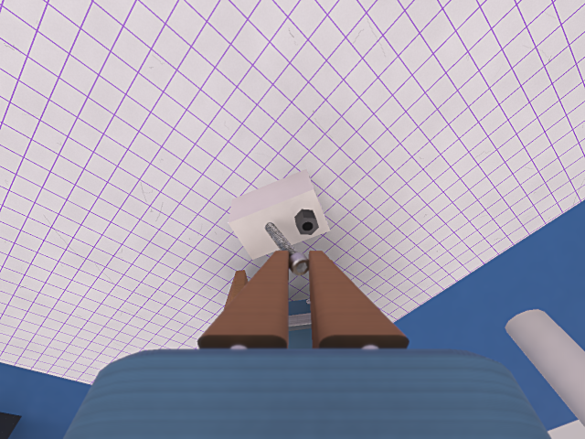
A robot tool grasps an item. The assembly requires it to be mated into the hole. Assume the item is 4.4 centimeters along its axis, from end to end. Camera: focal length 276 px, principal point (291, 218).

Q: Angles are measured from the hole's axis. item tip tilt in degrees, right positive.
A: -18.4

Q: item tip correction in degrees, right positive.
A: 18.4

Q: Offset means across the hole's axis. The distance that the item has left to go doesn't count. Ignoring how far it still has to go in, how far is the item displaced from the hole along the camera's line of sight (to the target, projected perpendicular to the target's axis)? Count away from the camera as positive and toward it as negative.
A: -7.6 mm

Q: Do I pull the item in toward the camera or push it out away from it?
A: Push it out away from the camera, 7.6 mm.

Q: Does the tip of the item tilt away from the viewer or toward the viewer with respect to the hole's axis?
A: away

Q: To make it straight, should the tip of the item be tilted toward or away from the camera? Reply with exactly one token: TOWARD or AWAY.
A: TOWARD
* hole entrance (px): (307, 226)
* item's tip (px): (269, 226)
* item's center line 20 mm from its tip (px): (281, 242)
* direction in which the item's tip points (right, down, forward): [-0.39, -0.38, 0.84]
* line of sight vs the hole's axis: 36.6 deg
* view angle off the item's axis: 31.4 deg
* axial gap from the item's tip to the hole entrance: 0.48 cm
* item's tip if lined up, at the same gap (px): (308, 231)
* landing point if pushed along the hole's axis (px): (269, 221)
